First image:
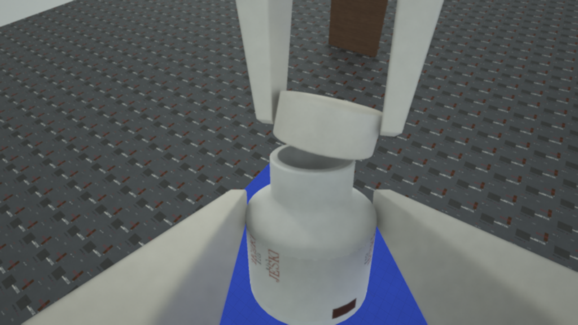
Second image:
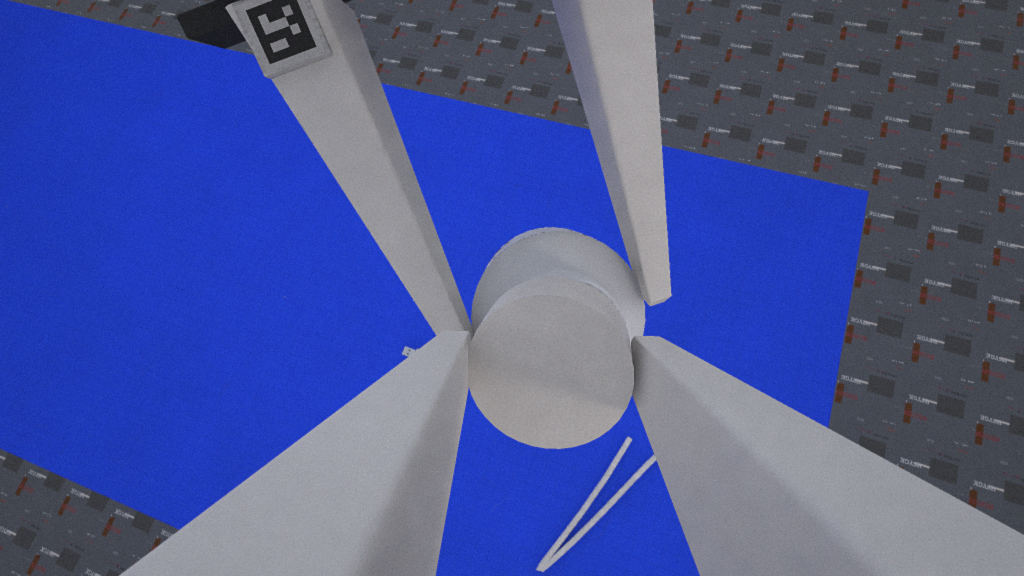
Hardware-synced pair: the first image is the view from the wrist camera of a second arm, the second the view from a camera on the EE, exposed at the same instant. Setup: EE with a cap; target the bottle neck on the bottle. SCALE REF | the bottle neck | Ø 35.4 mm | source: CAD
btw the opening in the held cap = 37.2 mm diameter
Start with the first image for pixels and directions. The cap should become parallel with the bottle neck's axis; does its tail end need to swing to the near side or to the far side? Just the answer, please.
near side
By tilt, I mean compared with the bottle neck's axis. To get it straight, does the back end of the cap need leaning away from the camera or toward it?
Toward the camera
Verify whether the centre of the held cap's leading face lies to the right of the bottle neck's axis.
yes
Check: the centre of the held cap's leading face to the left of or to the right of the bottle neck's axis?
right
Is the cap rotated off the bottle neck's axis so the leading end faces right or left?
left
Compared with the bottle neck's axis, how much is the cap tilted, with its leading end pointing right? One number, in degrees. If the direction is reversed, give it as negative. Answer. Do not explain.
-11
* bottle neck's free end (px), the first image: (312, 155)
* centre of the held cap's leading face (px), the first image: (322, 141)
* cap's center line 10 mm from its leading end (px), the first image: (328, 117)
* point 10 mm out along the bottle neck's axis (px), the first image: (312, 131)
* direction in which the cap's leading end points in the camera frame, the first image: [-0.19, 0.93, 0.32]
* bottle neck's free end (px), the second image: (565, 338)
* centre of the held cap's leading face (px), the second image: (553, 348)
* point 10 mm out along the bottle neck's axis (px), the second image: (569, 348)
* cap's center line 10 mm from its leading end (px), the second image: (550, 364)
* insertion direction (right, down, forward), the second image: [0.01, -0.15, 0.99]
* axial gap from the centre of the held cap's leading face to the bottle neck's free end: 5.9 mm
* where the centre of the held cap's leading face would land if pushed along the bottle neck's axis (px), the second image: (552, 343)
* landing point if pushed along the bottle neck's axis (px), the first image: (321, 155)
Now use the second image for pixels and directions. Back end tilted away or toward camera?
away
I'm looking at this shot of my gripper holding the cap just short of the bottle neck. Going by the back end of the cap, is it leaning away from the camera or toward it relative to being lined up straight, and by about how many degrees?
Away from the camera, 4°
